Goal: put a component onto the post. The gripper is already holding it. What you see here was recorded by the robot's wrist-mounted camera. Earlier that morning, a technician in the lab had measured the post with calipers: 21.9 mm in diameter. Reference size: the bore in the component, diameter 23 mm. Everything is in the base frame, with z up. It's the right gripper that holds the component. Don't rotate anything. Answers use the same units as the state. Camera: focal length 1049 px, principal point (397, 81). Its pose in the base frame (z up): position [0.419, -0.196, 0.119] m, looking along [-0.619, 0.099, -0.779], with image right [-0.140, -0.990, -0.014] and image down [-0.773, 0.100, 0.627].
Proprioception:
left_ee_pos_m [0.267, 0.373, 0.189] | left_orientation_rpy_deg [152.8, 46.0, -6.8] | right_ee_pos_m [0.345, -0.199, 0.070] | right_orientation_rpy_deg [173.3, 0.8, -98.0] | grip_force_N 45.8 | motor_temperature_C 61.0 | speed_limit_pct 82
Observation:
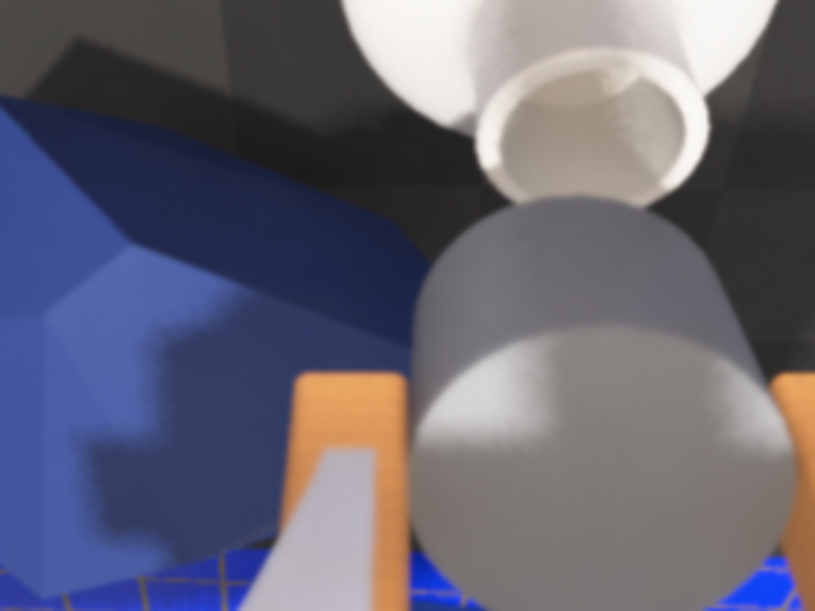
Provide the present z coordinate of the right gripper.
0.070
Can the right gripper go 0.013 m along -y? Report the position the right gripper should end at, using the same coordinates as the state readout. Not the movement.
[0.345, -0.212, 0.070]
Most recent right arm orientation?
[173.3, 0.8, -98.0]
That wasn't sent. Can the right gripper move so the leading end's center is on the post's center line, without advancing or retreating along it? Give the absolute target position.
[0.354, -0.203, 0.070]
